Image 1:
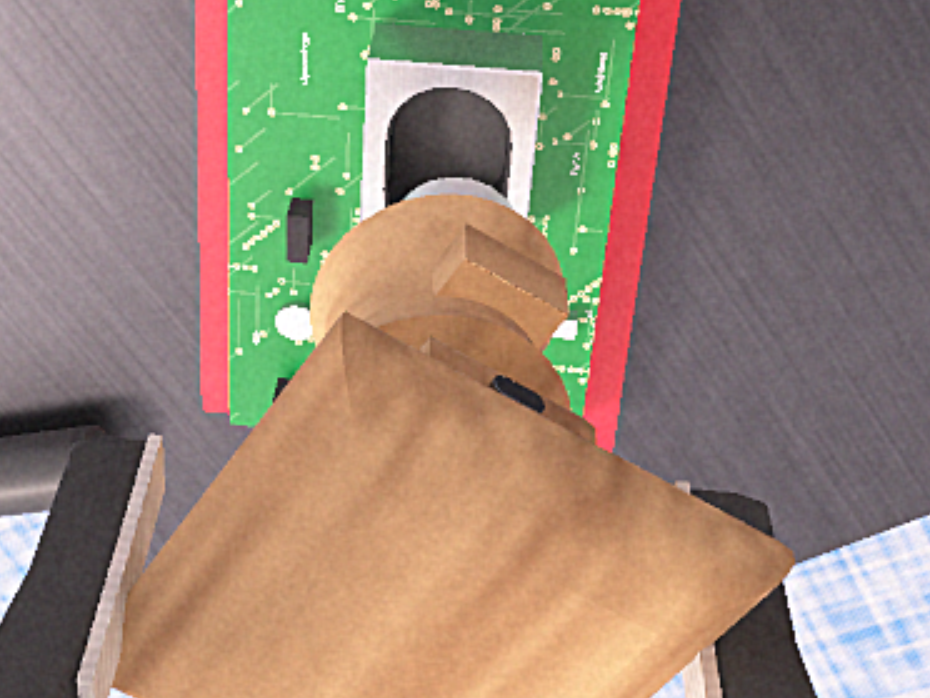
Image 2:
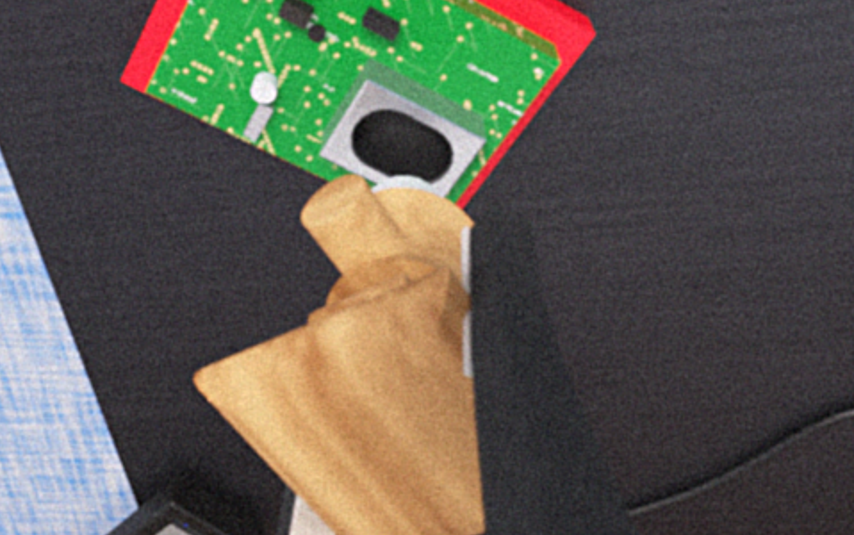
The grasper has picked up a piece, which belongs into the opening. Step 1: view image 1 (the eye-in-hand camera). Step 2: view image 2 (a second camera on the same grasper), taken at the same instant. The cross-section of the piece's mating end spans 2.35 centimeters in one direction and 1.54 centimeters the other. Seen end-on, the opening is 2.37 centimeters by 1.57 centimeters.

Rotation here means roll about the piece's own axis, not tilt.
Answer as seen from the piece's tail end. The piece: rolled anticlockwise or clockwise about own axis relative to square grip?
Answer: clockwise
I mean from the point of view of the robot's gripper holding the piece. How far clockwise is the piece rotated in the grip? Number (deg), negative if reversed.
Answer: 29
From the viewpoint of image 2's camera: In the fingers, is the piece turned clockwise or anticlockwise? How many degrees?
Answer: 29° clockwise
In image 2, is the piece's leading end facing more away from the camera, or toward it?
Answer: away
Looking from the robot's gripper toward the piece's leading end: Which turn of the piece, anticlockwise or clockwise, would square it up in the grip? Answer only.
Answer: anticlockwise
